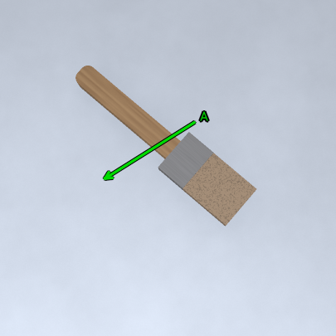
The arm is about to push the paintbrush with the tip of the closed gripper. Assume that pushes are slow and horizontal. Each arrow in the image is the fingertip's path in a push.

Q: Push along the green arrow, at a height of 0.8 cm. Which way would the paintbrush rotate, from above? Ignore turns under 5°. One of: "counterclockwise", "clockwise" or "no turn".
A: counterclockwise
